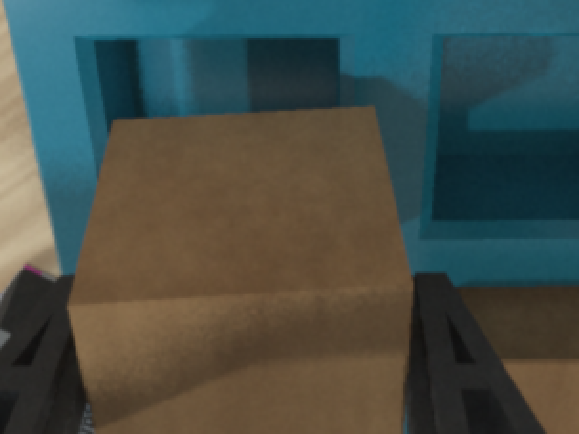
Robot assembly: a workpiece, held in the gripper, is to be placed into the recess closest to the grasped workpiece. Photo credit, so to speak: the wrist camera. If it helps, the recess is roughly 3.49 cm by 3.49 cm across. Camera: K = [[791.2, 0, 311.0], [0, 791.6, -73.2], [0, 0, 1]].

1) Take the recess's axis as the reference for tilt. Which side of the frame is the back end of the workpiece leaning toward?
Right

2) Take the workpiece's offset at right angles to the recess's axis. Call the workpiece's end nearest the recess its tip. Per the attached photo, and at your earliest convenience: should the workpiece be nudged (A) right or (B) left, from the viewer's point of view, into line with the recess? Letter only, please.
B

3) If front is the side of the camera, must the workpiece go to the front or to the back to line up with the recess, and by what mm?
To the front, 2.3 mm.
